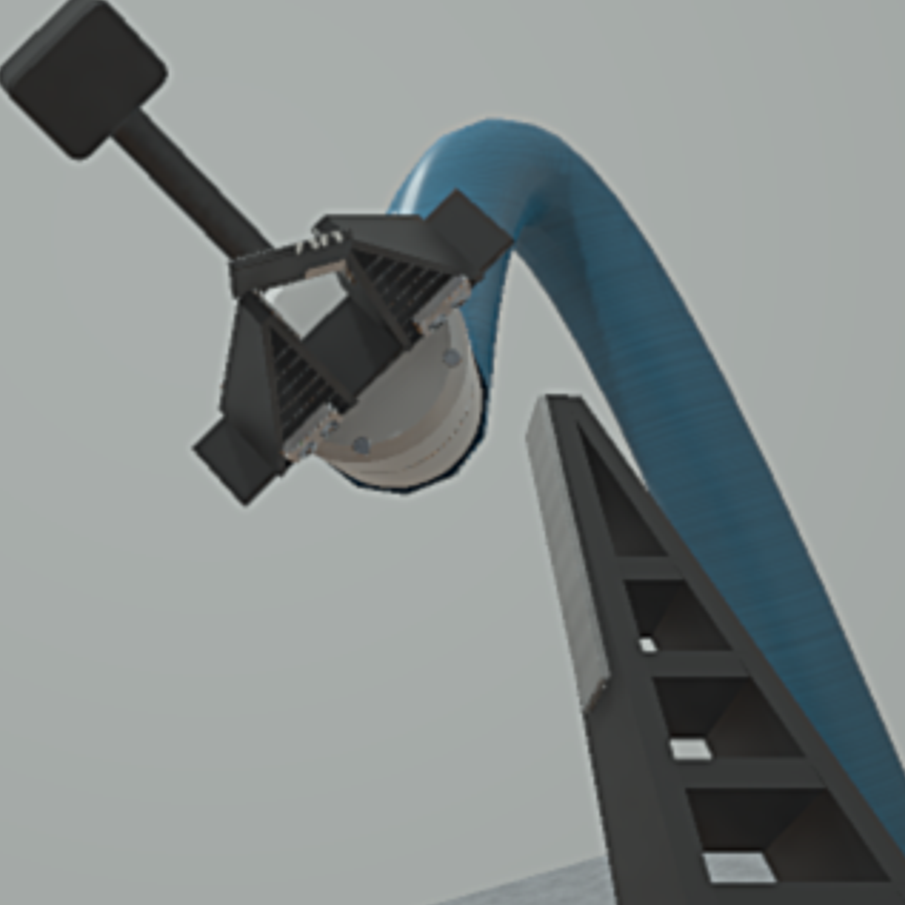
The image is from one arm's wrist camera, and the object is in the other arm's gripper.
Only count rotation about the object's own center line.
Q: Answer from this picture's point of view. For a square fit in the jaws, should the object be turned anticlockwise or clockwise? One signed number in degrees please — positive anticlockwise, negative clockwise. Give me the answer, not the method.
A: 28

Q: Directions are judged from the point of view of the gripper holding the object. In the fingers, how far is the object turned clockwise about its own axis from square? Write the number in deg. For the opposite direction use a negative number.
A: -28

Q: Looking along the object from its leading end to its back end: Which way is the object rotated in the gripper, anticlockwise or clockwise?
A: clockwise
